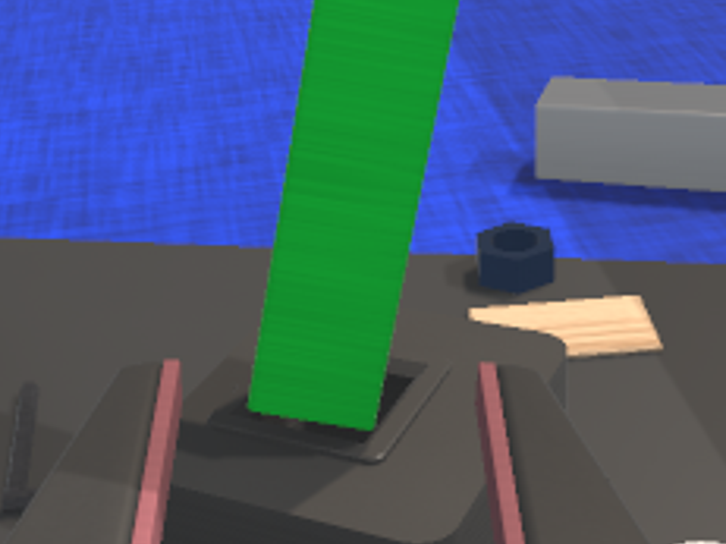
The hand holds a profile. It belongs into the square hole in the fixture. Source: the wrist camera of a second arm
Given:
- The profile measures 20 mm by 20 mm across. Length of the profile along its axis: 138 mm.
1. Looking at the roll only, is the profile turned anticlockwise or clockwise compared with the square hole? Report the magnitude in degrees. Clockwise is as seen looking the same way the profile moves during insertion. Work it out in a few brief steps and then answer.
Across its tip, its midline runs from [250, 385] to [373, 405]
Matched to the square hole, that would run from [258, 376] to [368, 415]
So it's rolled about 24° anticlockwise
Answer: anticlockwise, 24 degrees
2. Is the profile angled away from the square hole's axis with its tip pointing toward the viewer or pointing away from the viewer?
toward
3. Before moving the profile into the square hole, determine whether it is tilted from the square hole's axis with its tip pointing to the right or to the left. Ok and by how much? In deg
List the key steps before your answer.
Tip at [312, 395]
50 mm back along its center line: [367, 89]
If it were straight, that would be at [283, 102]
The difference has a component of 85.9 px to the right
At about 6.88 px/mm, that's 85.9 / 6.88 = 12.5 mm
Its upper end leans asin(12.5 / 50) = 14° that way, so its tip points to the left
Answer: left, 14 degrees
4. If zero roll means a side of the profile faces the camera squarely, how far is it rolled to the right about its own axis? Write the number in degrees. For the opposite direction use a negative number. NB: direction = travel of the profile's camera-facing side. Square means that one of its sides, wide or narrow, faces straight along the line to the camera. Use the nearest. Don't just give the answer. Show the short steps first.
Across its tip, its midline runs from [250, 385] to [373, 405]
Square to the camera, that would run from [251, 384] to [373, 406]
So it's rolled about 2° to the right
Answer: +2
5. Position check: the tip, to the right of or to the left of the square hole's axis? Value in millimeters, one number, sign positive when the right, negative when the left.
-3.2
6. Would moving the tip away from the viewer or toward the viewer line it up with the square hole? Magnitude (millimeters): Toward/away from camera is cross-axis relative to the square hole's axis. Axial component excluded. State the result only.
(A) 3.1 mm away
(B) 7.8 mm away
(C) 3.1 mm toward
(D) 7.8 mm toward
B
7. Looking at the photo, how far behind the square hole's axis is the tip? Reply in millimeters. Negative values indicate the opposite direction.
-7.8
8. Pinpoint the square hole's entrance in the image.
[331, 388]
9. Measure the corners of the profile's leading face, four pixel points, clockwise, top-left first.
[254, 362], [373, 381], [374, 431], [246, 410]
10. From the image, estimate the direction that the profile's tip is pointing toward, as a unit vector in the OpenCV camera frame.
[-0.16, 0.92, 0.35]
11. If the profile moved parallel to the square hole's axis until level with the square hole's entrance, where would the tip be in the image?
[314, 416]
